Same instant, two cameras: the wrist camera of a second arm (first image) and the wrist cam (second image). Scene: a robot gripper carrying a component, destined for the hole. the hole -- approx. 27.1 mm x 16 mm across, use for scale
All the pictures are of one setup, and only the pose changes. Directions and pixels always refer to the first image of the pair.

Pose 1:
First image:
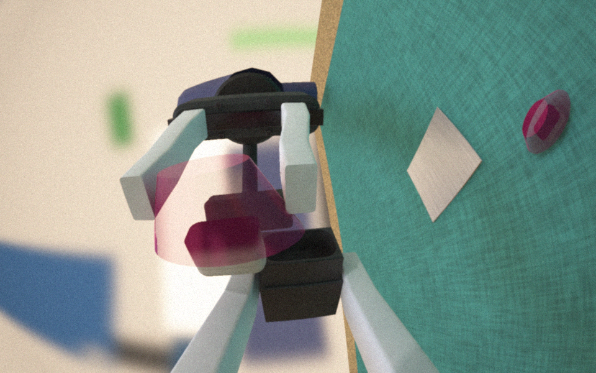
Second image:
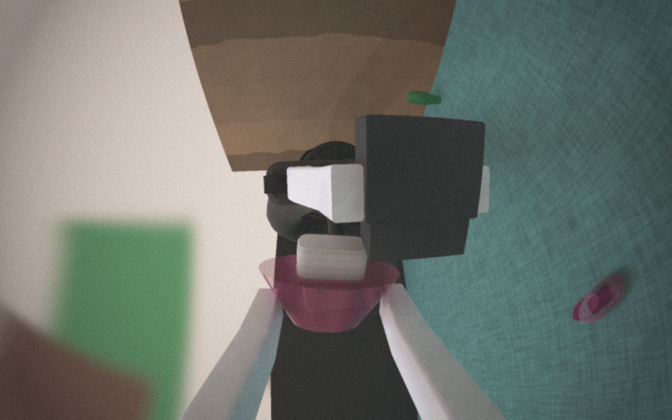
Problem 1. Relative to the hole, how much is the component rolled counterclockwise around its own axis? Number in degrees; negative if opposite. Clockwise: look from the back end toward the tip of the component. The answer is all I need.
-1

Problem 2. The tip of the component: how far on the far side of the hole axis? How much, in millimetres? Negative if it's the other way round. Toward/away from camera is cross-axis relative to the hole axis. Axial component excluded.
-7.6
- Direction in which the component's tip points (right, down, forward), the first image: [0.10, 0.88, 0.47]

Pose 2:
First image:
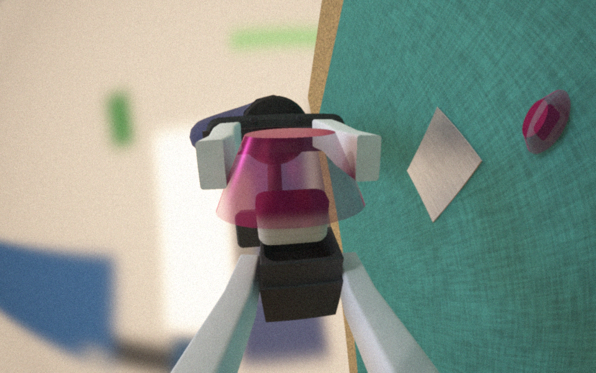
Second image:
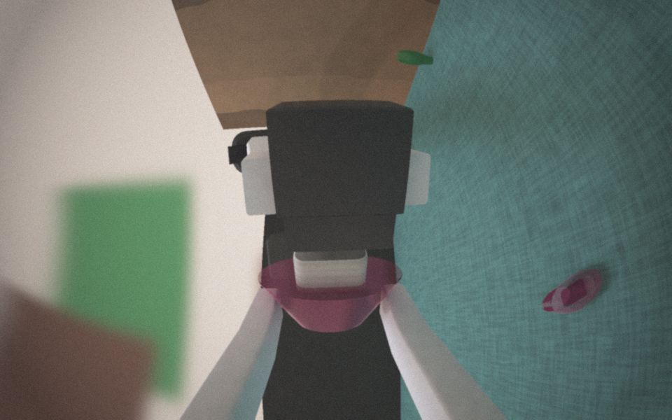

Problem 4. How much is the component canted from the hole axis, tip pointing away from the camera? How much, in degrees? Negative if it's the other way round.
-2

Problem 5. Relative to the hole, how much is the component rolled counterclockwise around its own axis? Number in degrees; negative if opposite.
-1

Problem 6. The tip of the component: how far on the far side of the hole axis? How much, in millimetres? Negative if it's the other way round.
-0.5
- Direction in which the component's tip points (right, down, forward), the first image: [0.01, 0.90, 0.43]

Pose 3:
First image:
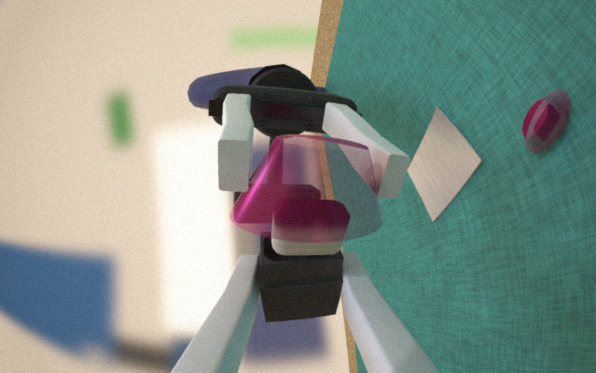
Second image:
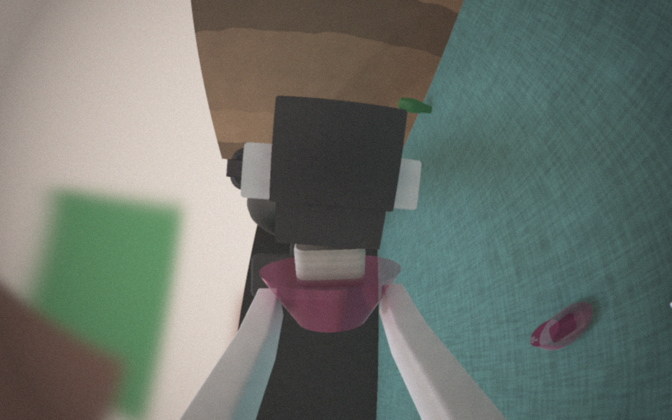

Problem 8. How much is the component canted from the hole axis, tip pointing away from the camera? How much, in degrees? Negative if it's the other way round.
-1

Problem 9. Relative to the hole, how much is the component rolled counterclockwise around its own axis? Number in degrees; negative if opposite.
0

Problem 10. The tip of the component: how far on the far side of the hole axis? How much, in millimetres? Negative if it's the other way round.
-4.7
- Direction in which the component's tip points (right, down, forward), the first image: [-0.12, 0.89, 0.45]

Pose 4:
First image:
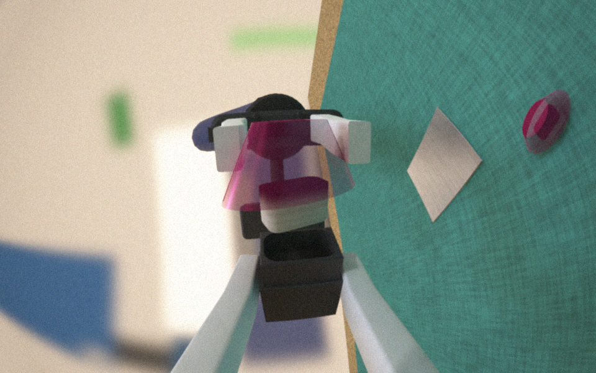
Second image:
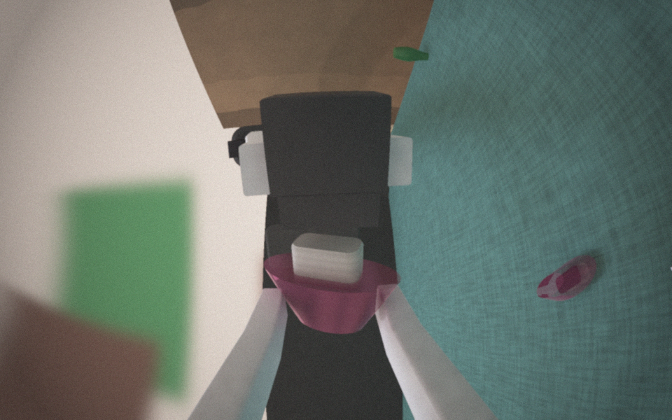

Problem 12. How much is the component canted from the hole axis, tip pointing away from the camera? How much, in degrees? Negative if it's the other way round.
-11

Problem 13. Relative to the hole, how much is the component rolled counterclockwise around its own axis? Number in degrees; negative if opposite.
+19

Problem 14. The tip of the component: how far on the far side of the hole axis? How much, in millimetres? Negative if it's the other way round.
+3.8
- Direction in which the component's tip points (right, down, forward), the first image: [0.03, 0.96, 0.29]

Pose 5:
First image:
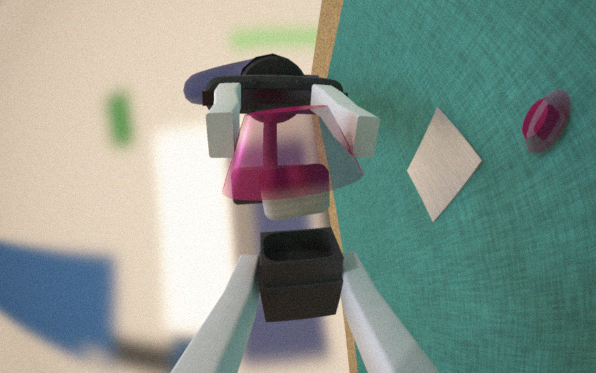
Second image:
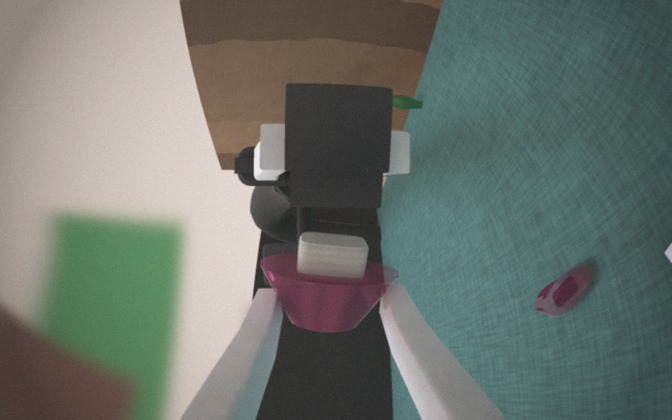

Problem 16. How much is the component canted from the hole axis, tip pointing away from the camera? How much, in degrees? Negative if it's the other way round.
-2

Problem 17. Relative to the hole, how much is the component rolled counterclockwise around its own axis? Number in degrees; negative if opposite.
+1

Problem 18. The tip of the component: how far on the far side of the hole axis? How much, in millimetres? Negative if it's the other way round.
+6.9
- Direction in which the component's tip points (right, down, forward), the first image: [0.09, 0.90, 0.42]
